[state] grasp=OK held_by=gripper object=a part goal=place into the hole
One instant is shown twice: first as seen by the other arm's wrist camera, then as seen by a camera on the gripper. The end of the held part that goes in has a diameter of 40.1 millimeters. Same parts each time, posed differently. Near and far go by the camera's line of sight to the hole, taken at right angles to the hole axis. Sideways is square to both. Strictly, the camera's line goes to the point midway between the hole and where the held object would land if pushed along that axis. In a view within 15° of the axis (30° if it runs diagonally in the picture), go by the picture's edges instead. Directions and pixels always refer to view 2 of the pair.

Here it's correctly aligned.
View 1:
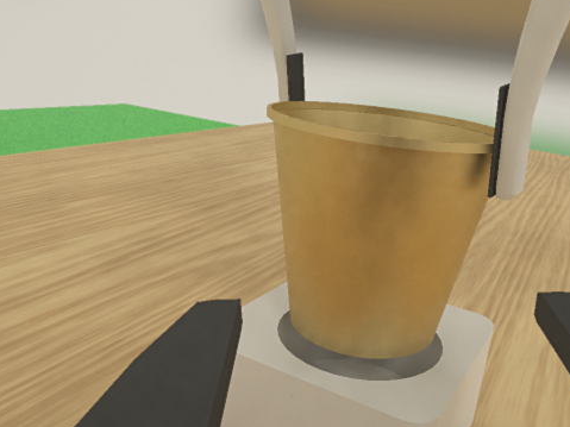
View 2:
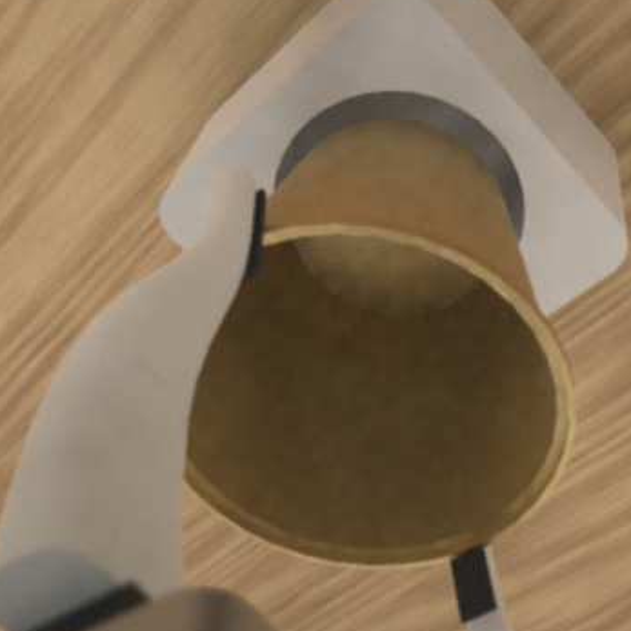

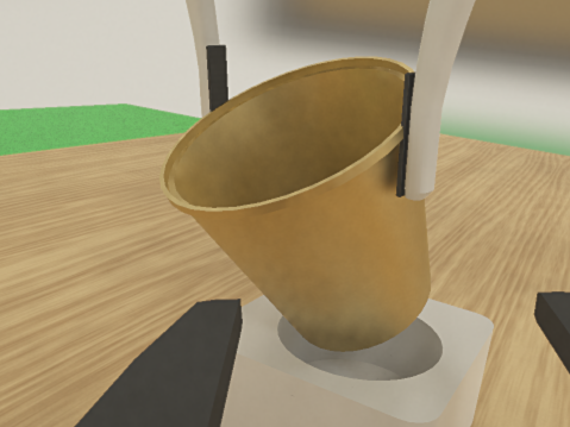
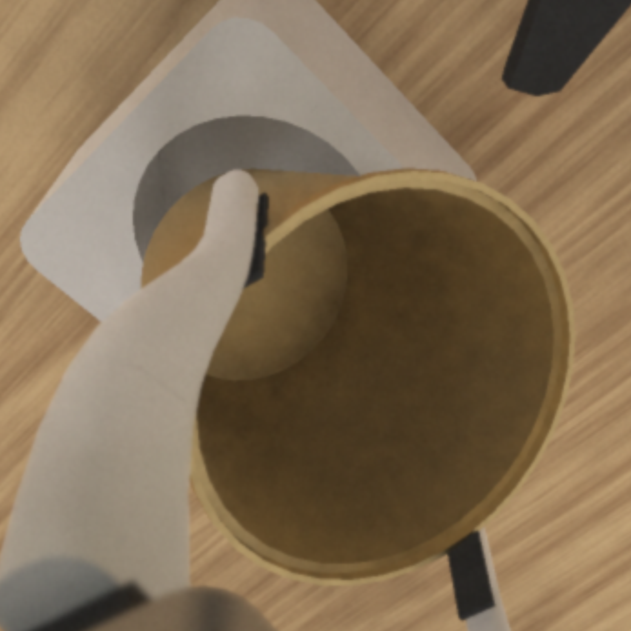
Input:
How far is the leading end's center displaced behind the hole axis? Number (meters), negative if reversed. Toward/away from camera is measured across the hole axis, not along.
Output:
0.003
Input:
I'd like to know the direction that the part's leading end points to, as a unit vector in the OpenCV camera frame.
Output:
[-0.48, -0.38, 0.79]
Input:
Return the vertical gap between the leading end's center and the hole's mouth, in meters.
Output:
0.011

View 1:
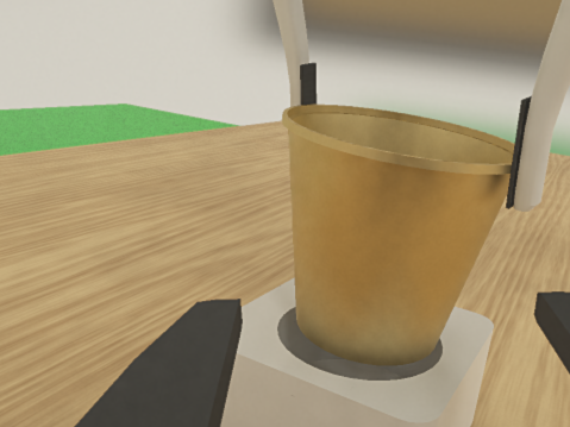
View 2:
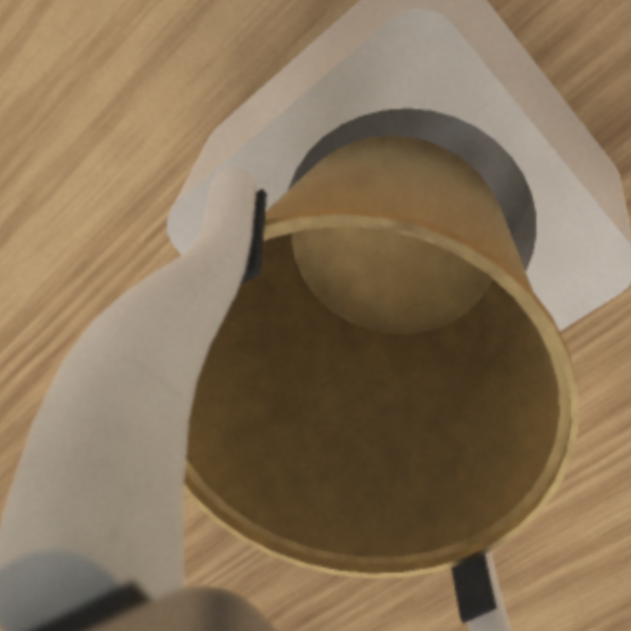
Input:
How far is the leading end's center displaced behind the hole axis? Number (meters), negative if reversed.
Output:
0.002
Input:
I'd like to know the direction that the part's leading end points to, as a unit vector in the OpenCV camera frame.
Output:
[0.10, -0.57, 0.81]
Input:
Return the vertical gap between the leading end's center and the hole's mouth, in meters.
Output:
0.002

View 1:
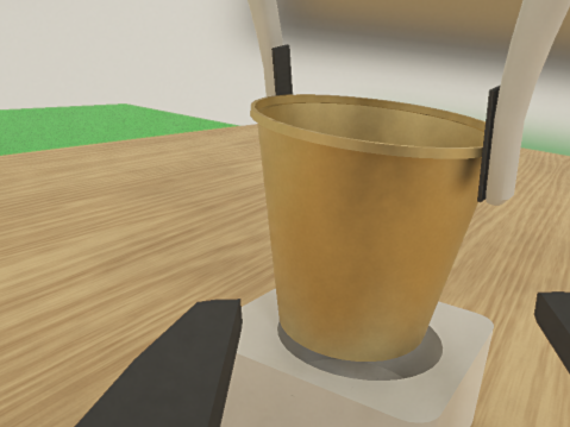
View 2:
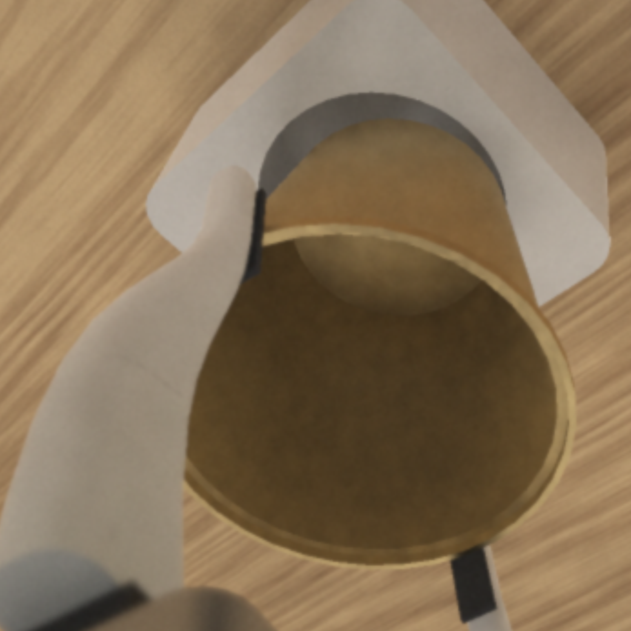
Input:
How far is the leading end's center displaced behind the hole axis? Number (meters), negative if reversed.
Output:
-0.001
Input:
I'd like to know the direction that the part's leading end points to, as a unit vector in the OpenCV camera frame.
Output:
[0.10, -0.63, 0.77]
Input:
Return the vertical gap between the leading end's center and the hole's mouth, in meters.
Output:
0.005

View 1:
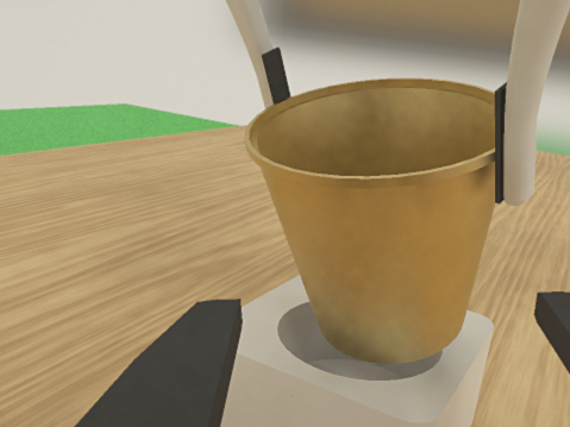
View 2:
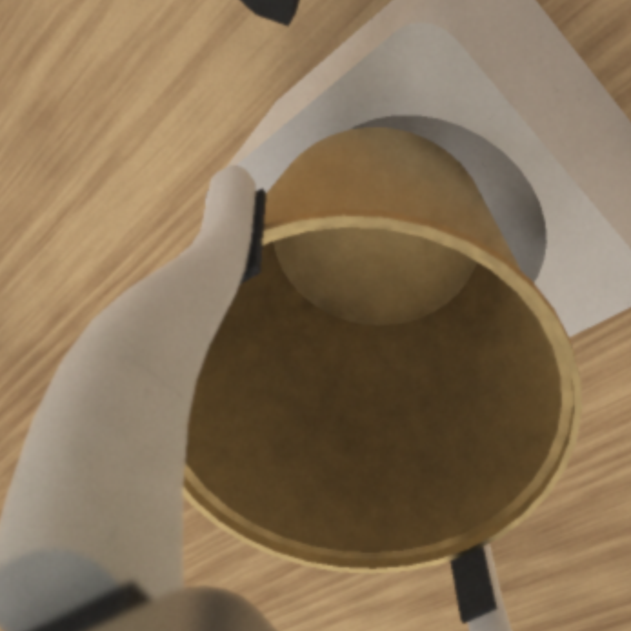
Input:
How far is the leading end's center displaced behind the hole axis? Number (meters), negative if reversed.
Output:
0.000
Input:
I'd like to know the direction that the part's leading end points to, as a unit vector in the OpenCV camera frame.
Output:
[0.03, -0.60, 0.80]
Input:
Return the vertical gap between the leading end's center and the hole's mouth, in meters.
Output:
0.008
